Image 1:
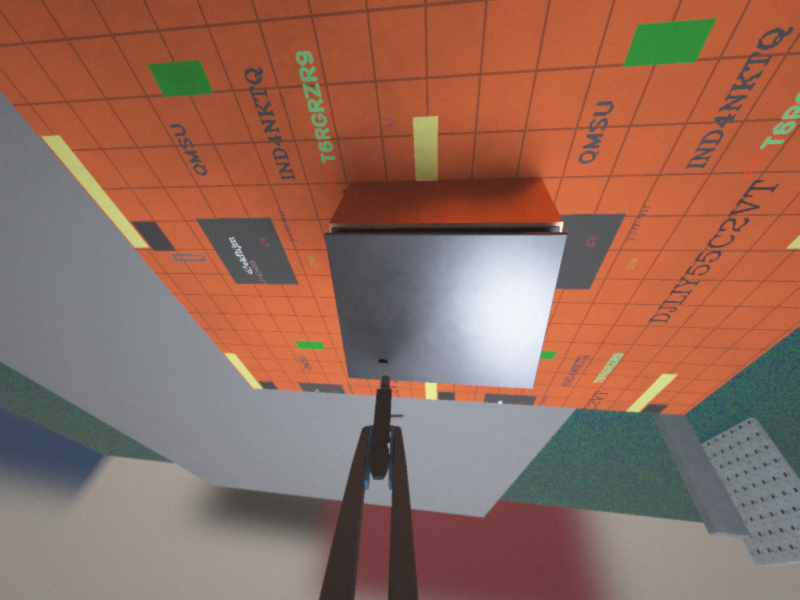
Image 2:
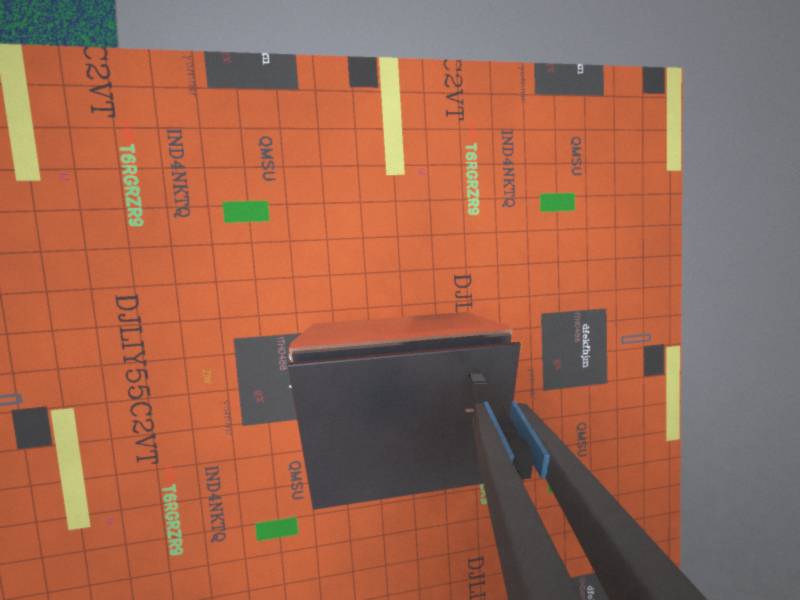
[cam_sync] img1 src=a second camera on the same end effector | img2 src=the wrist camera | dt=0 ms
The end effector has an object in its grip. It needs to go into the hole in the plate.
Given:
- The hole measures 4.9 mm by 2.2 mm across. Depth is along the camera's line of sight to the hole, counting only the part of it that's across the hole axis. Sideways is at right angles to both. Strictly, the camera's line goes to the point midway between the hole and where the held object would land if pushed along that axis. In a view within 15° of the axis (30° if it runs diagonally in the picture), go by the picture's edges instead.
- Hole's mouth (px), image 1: (383, 361)
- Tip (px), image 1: (385, 377)
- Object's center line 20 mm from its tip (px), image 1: (382, 415)
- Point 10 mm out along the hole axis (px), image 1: (378, 376)
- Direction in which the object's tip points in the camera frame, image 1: [0.00, -0.55, 0.84]
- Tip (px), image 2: (475, 375)
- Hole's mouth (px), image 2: (474, 376)
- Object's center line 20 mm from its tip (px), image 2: (492, 409)
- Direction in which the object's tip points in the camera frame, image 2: [-0.03, -0.28, 0.96]
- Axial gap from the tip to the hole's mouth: 5.8 mm
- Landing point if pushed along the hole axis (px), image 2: (470, 367)
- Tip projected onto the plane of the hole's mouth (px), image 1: (387, 368)
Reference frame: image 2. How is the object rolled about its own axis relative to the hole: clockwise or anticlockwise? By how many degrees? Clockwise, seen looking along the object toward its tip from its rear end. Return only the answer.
2 deg clockwise
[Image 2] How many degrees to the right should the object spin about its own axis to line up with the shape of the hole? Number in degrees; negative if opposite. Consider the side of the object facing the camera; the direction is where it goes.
-2
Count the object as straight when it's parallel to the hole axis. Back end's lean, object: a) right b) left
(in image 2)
b
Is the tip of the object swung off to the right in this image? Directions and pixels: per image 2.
Yes.
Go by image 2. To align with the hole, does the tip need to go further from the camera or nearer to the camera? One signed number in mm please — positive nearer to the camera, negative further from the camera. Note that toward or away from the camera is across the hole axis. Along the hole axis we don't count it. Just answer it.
-4.6
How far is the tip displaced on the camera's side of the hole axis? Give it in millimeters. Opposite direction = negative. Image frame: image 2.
4.6
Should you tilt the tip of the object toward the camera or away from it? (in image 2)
toward
